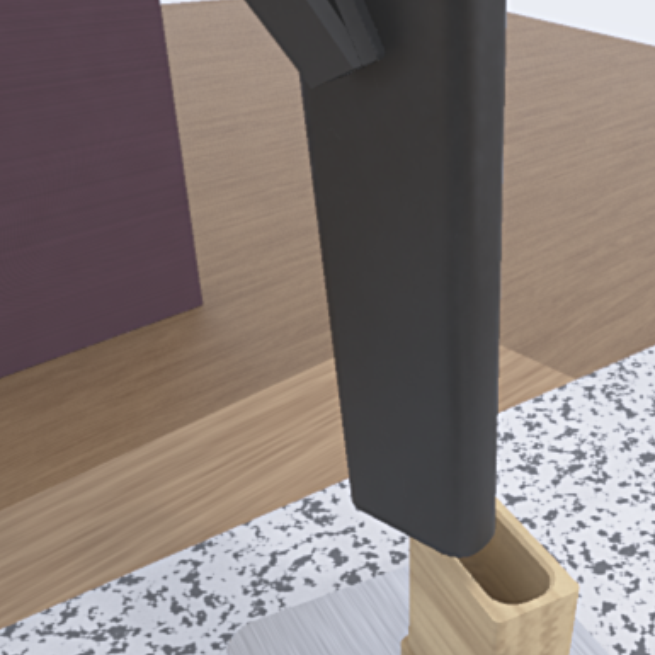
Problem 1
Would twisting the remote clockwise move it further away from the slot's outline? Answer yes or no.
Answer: No
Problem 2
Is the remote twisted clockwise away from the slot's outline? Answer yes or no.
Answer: No
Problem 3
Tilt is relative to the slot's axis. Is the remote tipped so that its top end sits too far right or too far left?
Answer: left
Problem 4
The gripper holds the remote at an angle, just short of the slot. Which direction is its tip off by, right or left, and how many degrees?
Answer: Right, 2.5 degrees
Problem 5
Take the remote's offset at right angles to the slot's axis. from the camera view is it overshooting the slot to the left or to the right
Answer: to the left
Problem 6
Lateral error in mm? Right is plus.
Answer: -15.1 mm
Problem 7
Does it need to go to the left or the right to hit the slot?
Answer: right
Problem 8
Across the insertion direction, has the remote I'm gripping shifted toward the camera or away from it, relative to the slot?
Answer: It has shifted toward the camera.
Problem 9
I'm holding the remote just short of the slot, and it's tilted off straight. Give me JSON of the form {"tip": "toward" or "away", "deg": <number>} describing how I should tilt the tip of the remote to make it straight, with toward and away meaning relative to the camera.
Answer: {"tip": "toward", "deg": 5.4}
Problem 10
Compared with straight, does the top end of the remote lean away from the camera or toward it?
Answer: toward
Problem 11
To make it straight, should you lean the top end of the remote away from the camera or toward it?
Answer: away
